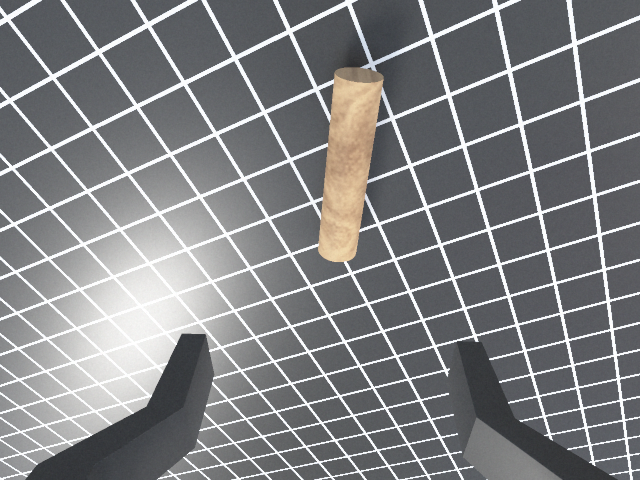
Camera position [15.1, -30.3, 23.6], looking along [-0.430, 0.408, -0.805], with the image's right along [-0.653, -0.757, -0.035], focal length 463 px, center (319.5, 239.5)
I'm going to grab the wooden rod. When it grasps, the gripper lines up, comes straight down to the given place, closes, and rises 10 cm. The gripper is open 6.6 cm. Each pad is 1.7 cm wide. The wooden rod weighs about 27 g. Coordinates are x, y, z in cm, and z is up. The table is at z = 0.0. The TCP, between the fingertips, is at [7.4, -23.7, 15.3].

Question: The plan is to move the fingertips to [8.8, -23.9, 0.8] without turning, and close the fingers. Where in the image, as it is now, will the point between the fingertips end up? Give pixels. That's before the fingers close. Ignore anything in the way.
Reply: [319, 117]

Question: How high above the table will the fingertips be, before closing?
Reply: 0.8 cm

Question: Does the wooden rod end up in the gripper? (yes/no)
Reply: yes
